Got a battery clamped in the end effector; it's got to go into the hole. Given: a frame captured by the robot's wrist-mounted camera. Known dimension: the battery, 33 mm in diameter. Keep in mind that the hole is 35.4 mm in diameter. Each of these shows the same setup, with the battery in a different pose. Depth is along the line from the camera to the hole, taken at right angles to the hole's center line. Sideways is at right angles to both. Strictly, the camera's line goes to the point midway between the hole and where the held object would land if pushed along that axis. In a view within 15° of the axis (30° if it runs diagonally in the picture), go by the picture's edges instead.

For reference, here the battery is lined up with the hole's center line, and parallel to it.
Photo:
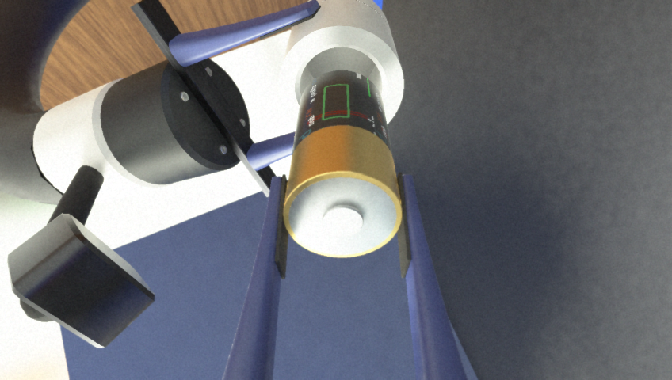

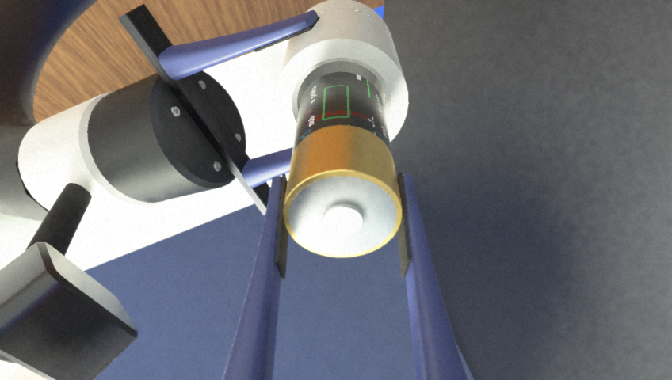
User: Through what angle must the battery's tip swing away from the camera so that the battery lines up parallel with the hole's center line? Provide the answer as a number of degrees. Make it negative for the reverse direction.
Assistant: 0

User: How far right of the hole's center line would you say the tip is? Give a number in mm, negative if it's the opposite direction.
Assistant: 0.0

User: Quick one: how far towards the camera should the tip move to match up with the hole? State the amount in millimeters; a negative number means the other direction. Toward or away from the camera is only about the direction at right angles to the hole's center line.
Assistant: 0.8

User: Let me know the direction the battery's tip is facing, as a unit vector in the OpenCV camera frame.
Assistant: [-0.01, -0.65, 0.76]

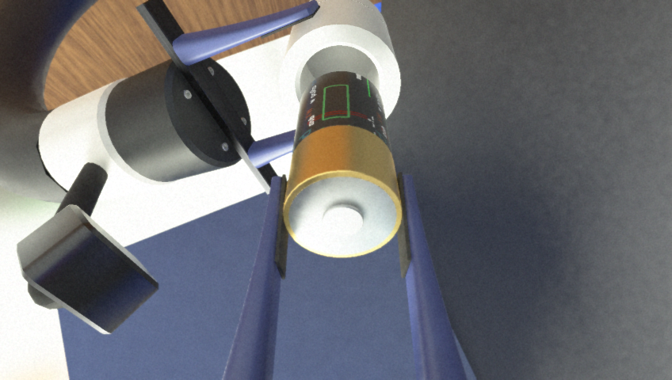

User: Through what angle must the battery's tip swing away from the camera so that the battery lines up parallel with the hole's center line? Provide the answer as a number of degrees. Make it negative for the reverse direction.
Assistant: 0

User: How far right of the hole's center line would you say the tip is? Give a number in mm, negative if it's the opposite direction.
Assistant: 0.5

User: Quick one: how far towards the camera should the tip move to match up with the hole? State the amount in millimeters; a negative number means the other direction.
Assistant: -0.7

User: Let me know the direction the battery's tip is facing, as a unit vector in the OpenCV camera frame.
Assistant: [-0.01, -0.66, 0.75]

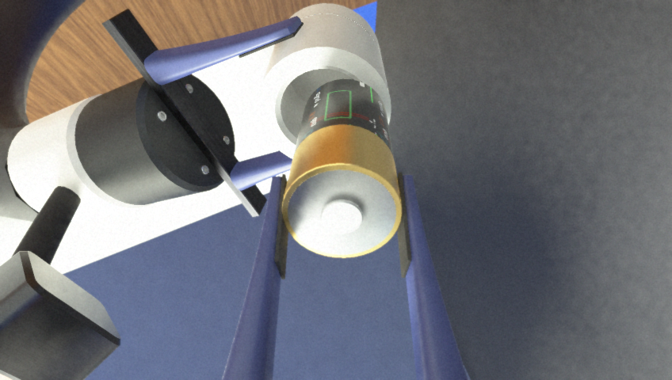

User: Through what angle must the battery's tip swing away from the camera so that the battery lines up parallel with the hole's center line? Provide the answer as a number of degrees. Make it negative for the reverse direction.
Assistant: -5

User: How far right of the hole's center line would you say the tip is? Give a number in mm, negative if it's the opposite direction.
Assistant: 8.2

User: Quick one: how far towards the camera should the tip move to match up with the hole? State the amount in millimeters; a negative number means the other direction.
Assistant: 1.5

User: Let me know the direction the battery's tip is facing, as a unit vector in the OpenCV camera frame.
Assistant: [0.02, -0.60, 0.80]

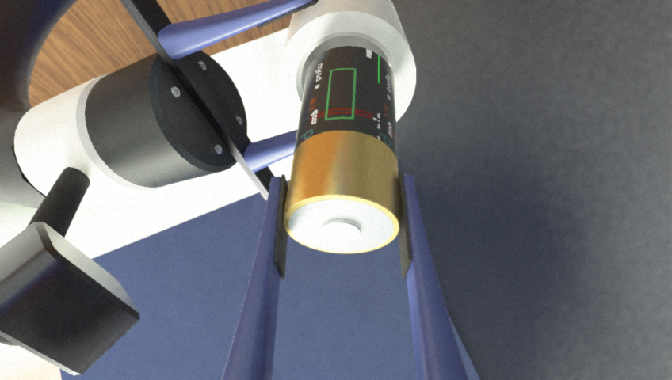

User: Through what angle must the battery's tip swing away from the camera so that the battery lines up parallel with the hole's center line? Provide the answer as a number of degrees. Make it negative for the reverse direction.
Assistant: 15

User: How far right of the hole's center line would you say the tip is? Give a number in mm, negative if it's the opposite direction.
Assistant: 1.0

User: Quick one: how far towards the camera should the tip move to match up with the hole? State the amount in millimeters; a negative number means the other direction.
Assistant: -2.7

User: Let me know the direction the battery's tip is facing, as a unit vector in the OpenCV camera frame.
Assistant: [0.05, -0.83, 0.55]

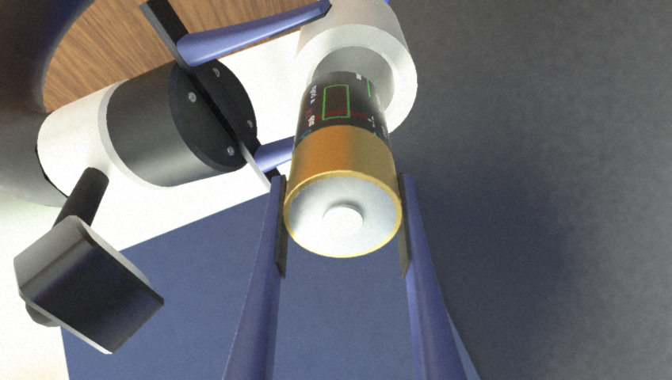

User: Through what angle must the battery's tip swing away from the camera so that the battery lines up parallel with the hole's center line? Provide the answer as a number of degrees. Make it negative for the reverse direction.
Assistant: 0

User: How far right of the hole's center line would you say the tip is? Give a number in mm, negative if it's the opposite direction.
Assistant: -5.1

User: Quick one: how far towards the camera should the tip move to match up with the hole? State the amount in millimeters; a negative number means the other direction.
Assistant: 1.7

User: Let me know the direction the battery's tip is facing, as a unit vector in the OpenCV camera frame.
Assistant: [-0.01, -0.66, 0.75]

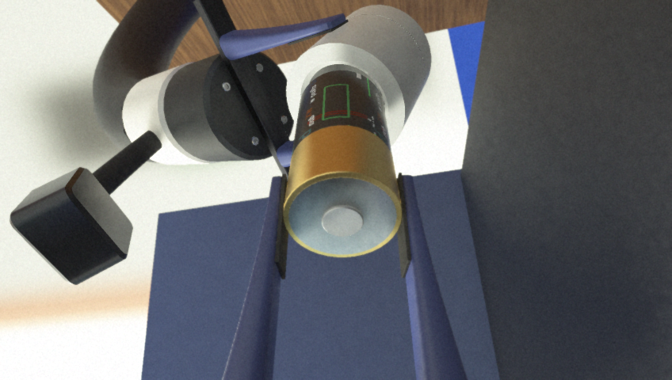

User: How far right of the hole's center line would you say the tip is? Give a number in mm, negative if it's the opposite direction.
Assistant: 0.2

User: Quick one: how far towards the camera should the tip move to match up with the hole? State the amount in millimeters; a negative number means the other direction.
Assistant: -5.4

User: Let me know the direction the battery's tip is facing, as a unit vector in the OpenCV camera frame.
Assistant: [-0.01, -0.66, 0.75]
